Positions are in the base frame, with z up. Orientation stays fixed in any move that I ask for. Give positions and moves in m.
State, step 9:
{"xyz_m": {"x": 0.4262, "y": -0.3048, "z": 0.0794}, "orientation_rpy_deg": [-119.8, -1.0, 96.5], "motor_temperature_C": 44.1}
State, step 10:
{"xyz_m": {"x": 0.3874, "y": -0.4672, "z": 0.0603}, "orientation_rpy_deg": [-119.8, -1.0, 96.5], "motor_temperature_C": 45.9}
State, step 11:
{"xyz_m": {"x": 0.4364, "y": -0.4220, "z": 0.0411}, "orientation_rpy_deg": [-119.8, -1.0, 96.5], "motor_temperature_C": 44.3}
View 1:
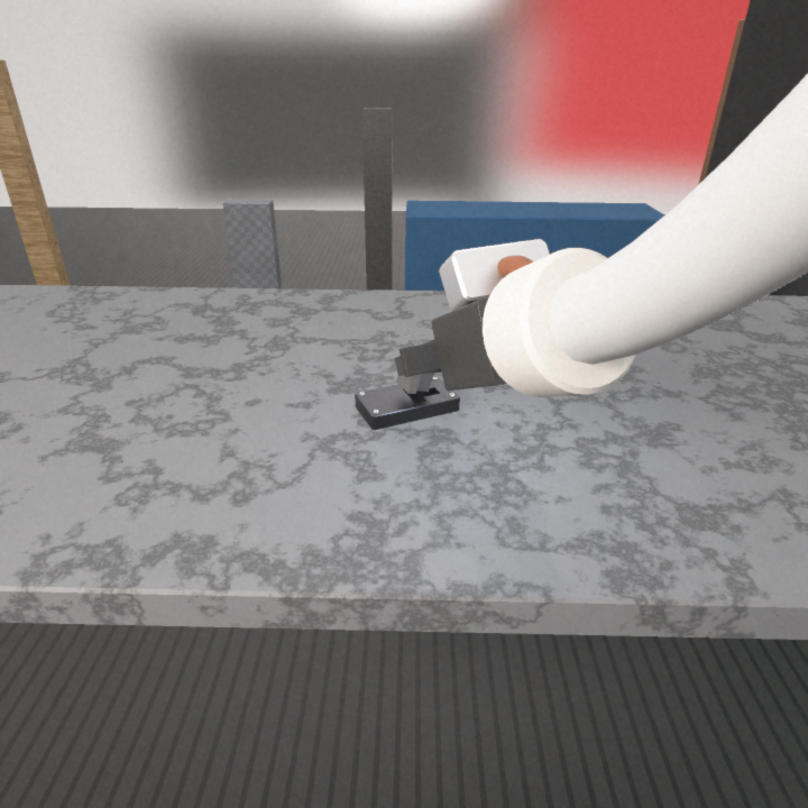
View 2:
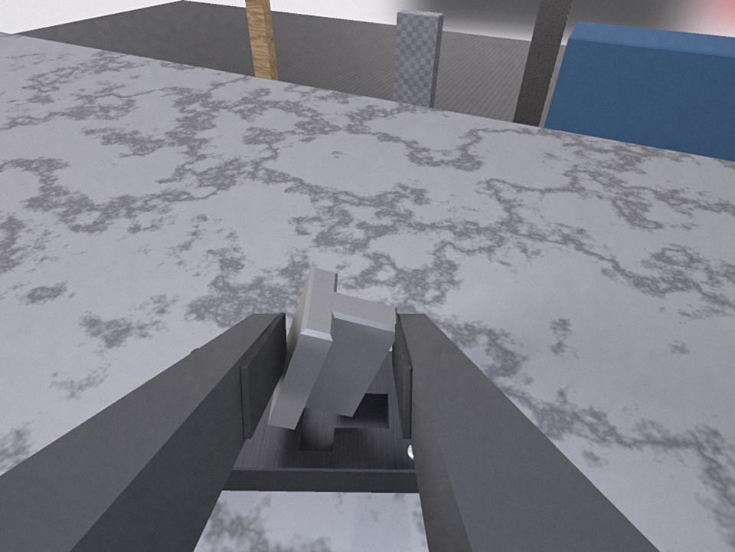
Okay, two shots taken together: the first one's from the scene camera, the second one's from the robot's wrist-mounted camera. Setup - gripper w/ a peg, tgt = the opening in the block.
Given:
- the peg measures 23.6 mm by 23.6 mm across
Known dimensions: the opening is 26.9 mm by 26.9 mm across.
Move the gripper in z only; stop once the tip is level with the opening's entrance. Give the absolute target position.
{"x": 0.4364, "y": -0.4220, "z": 0.0349}
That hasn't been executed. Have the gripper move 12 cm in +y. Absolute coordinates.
{"x": 0.4364, "y": -0.3020, "z": 0.0411}
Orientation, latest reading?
[-119.8, -1.0, 96.5]
